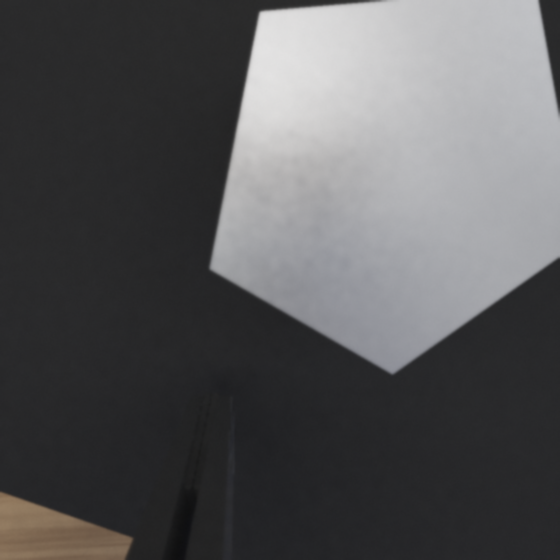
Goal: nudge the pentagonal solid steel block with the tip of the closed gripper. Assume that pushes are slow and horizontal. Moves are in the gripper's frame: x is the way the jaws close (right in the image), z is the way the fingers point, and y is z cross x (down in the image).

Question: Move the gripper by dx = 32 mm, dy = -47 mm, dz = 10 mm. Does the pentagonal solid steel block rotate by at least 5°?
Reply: No.

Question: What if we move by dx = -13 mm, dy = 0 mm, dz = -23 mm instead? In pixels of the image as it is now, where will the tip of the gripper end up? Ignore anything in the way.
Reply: (146, 484)

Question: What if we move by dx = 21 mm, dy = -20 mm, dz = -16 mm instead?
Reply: (287, 401)

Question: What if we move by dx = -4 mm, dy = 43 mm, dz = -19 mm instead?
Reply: (206, 557)
